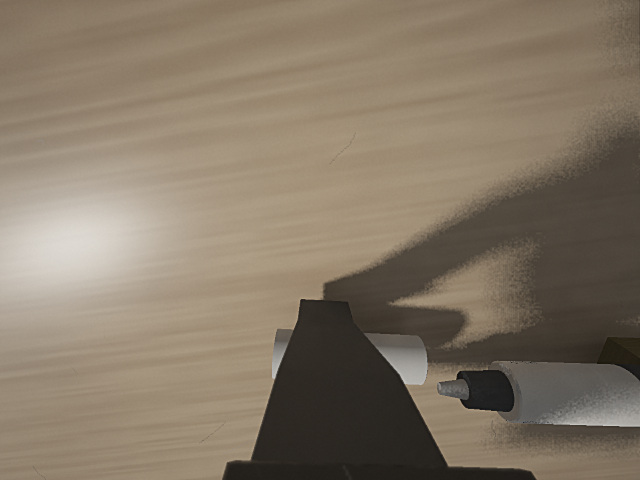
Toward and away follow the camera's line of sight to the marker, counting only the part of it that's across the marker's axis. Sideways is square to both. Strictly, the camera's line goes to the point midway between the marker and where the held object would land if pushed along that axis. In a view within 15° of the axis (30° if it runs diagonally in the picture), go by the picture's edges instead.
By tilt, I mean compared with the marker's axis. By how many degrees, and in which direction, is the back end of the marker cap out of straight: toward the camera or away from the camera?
3.1°, toward the camera
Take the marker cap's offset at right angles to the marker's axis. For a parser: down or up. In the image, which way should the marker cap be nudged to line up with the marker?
down
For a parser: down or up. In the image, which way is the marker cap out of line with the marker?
up
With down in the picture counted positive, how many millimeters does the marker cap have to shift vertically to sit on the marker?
10.4 mm
